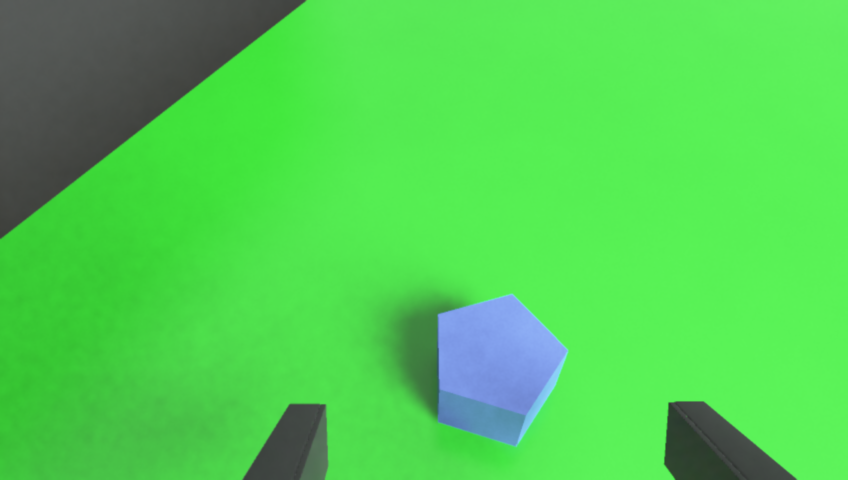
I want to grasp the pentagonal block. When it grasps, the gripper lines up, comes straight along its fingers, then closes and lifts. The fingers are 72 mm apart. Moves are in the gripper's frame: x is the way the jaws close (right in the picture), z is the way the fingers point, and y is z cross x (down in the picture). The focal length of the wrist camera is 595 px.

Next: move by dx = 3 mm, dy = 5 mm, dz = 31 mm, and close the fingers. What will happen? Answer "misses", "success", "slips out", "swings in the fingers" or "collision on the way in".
slips out

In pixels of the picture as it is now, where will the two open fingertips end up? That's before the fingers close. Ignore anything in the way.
(359, 395) and (629, 393)
